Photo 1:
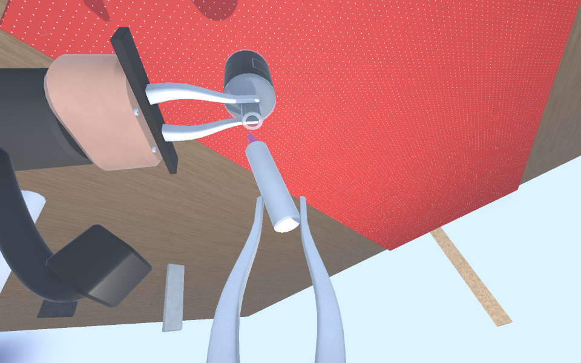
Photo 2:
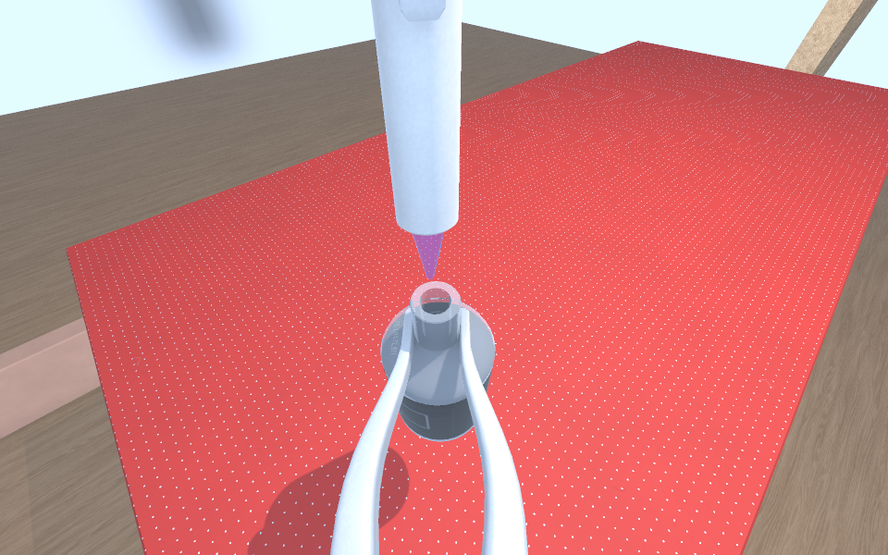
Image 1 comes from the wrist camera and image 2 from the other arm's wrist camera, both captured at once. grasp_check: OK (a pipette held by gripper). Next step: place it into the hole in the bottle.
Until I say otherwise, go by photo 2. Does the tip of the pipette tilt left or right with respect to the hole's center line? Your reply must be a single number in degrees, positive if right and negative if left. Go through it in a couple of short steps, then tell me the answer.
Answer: Tip at [430, 276]
50 mm back along its center line: [421, 93]
If it were straight, that would be at [418, 111]
The difference has a component of 3.3 px right
At about 5.04 px/mm, that's 3.3 / 5.04 = 0.7 mm
Its rear end leans asin(0.7 / 50) = 1° that way, so its tip points left
Answer: -1
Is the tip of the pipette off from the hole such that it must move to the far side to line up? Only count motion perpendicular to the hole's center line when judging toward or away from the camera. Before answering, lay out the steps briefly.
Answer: Photo 2: tip at [430, 276], hole at [435, 300]
Photo 1: tip at [249, 133], hole at [252, 121]
Let g be the gap along the axis, d the offset away from photo 2's camera, and s the offset to the right in photo 2
s ≈ -1.2 mm
In photo 2 it looks 7.3 mm out along the axis: 0.57 g + 0.82 d + 0.01 s = 7.3
In photo 1 it looks -3.4 mm across the axis (right is positive): 1.0 d + 0.03 s = -3.4
Solving: g = 17.7 mm, d = -3.4 mm
Answer: Yes
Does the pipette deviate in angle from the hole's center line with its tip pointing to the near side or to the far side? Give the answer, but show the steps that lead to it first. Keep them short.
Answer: If it were straight, the pipette would be seen about 39° from end-on
It's seen about 50° from end-on
Its rear end leans 50 - 39 = 11° to the far side, so its tip points to the near side
Answer: Near side
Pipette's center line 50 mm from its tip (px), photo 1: [268, 178]
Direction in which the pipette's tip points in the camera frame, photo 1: [-0.36, -0.72, 0.59]
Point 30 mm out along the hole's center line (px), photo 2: [432, 240]
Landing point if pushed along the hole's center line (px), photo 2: [432, 309]
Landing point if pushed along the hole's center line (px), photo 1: [248, 120]
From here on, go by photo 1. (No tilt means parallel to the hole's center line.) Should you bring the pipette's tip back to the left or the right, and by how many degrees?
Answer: The right, 12°
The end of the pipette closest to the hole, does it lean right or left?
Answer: It leans left.
